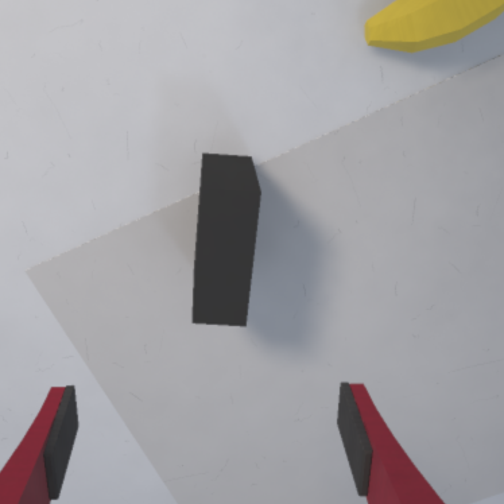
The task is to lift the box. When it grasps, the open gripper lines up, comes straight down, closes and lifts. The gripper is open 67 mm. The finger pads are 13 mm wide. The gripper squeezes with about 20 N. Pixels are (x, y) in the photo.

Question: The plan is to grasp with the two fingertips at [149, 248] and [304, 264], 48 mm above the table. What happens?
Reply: It's held firmly, and lifts cleanly.
